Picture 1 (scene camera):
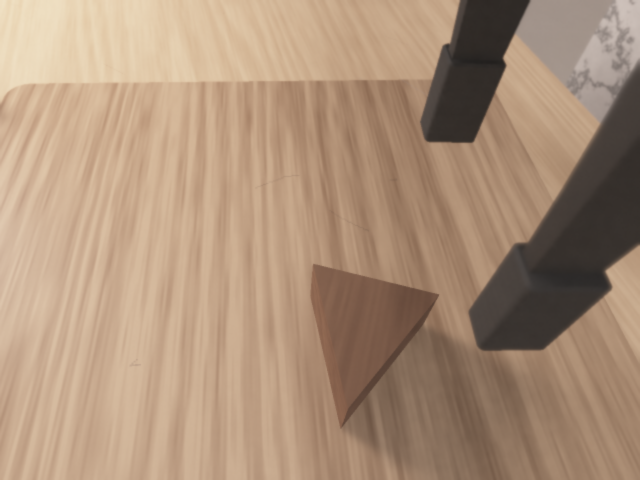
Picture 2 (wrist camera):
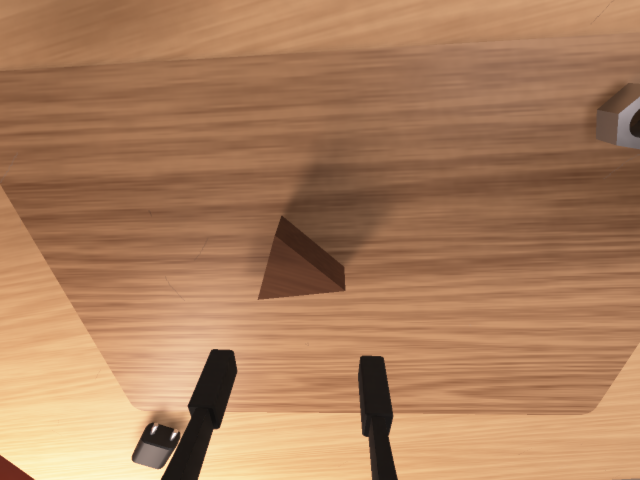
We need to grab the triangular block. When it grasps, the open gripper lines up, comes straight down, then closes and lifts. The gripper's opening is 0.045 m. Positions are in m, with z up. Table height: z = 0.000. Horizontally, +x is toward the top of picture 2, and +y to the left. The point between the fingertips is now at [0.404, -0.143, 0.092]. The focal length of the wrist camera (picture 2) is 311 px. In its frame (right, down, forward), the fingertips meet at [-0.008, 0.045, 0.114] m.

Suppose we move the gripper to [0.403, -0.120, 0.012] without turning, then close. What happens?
A finger hits the triangular block on the way in.
